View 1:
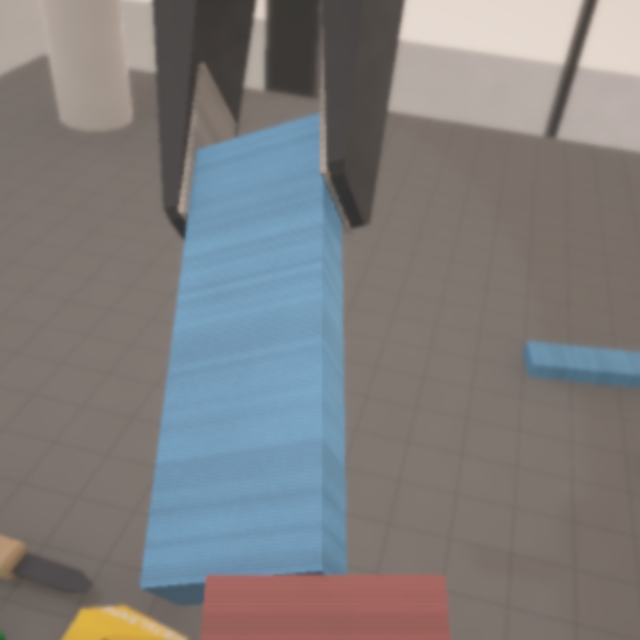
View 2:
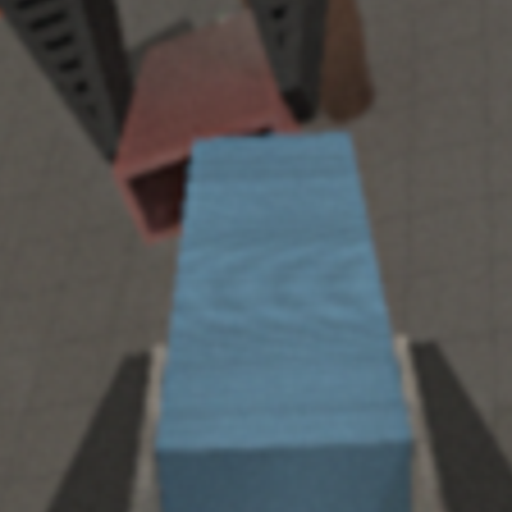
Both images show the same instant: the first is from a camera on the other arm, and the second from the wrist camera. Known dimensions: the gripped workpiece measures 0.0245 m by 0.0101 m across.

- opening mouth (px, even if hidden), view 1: (325, 590)
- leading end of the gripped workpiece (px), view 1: (244, 590)
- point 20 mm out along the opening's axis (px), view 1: (325, 449)
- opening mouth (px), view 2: (210, 181)
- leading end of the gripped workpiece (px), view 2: (272, 164)
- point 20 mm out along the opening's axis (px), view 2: (205, 236)
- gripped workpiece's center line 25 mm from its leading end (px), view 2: (275, 233)
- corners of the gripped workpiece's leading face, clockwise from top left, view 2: (194, 138), (349, 132), (349, 190), (198, 196)
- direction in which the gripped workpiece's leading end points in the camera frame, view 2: [-0.01, -0.41, 0.91]
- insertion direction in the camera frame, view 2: [-0.01, -0.41, 0.91]
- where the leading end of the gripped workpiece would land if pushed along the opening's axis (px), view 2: (272, 164)
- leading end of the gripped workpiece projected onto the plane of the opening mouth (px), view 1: (244, 591)

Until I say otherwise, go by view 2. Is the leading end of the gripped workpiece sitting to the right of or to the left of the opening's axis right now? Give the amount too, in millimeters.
10.0 mm right

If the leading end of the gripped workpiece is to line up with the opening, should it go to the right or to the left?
left

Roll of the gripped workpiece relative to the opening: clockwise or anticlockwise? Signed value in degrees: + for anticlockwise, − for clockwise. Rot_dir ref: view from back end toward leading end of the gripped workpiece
-18.7

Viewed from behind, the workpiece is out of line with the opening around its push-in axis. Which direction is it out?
Clockwise

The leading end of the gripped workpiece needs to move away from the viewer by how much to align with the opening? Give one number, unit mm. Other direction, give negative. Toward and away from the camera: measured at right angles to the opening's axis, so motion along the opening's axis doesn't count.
3.2

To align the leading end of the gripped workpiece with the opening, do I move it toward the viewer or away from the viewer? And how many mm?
3.2 mm away

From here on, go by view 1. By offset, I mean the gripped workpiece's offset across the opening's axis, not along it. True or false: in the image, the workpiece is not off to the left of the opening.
False

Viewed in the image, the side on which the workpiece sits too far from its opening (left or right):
Left
